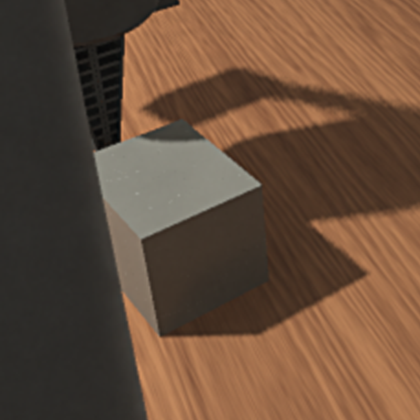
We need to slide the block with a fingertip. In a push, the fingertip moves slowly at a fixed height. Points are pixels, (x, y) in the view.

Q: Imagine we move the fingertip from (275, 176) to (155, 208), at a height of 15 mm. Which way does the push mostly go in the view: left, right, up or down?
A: left

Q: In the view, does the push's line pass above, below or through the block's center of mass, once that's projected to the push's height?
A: Above it

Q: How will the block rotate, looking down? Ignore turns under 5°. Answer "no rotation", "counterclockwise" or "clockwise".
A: counterclockwise
